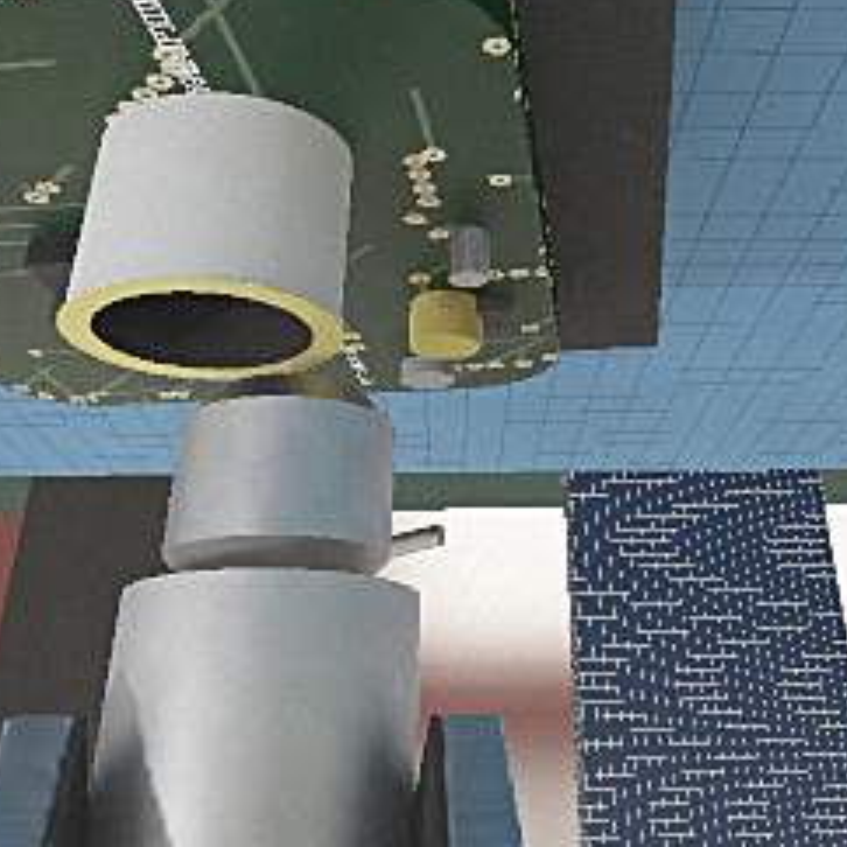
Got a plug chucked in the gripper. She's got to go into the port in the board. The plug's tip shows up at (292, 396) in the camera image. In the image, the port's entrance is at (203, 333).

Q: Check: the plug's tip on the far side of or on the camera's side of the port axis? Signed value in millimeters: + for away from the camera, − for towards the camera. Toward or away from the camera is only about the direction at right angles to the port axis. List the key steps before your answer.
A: Tip at (292, 396), port at (203, 333)
Gap along the axis ≈ 2.9 mm
Pushed straight in, it lands at (296, 359)
Its miss has a component of 21.3 px away from the camera
Scale that way ≈ 4.47 px/mm
Offset = 21.3 / 4.47 = 4.8 mm
So: +4.8
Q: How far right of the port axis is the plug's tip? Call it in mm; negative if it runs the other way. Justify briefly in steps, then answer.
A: Tip at (292, 396), port at (203, 333)
Gap along the axis ≈ 2.9 mm
Pushed straight in, it lands at (296, 359)
Its miss has a component of 94.9 px right
Scale that way ≈ 13.11 px/mm
Offset = 94.9 / 13.11 = 7.2 mm
So: +7.2
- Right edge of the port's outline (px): (313, 339)
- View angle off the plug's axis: 73°
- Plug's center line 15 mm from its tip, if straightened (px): (272, 612)
